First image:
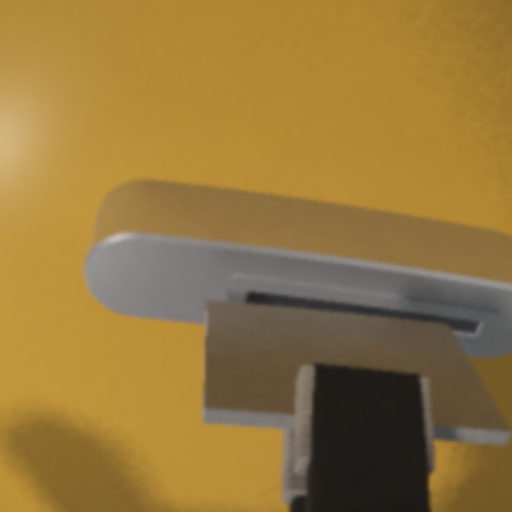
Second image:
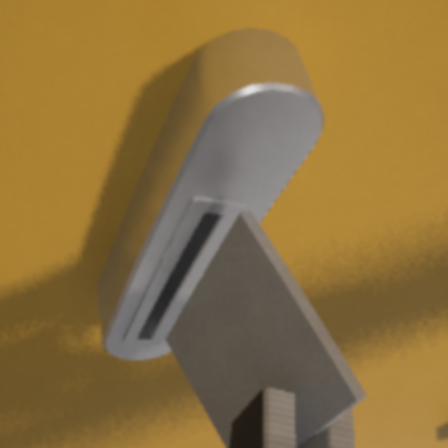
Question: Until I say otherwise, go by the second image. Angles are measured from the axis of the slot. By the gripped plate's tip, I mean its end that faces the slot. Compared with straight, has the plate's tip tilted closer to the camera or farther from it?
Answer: Closer to the camera.
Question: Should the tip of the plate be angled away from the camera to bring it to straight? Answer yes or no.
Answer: yes
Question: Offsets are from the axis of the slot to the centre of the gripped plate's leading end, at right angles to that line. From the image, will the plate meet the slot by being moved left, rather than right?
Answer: Yes
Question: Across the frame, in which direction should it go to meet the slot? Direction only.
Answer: left
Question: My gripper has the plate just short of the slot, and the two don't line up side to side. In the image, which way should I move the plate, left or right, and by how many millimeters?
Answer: Left, 6.2 mm
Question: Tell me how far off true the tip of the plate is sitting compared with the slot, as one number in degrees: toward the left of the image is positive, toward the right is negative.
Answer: 18.5°
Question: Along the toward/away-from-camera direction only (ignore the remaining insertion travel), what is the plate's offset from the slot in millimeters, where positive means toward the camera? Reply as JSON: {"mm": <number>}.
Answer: {"mm": 6.7}
